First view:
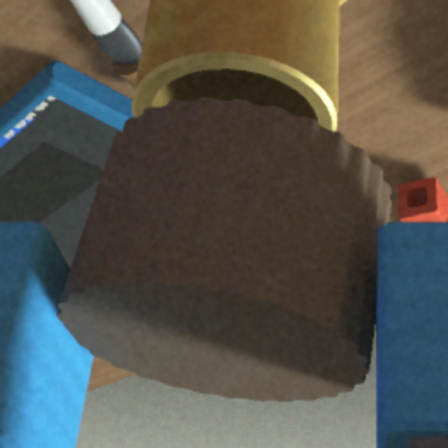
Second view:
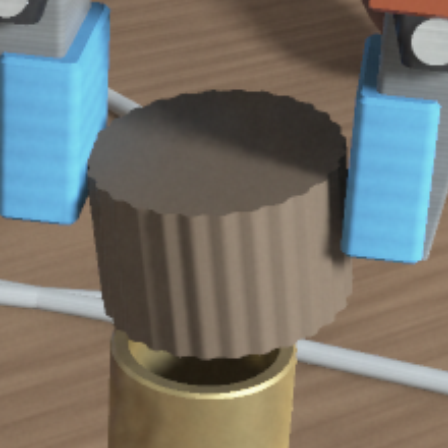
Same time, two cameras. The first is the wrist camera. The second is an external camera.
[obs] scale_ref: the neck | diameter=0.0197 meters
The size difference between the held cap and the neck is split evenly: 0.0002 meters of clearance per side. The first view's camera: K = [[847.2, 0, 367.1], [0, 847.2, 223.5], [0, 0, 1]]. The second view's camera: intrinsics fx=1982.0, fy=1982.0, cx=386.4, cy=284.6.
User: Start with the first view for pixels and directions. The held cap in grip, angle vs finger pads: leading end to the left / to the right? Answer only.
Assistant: Right

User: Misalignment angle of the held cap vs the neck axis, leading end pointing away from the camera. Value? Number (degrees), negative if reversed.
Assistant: -2

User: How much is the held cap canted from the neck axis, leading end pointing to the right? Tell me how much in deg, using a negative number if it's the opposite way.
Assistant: 7

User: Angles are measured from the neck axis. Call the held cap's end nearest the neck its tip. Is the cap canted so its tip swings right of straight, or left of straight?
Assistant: Right

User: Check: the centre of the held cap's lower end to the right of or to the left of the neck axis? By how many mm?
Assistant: 2.1 mm right

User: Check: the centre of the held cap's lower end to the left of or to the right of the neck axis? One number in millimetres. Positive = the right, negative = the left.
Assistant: 2.1
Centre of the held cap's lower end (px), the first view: (252, 185)
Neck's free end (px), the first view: (235, 123)
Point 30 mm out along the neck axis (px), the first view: (205, 429)
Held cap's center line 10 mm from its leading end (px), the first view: (230, 282)
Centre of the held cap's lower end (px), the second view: (228, 287)
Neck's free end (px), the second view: (204, 341)
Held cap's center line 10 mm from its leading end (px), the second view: (220, 204)
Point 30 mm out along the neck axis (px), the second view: (218, 87)
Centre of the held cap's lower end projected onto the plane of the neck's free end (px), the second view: (224, 344)
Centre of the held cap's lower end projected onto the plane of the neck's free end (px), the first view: (257, 124)
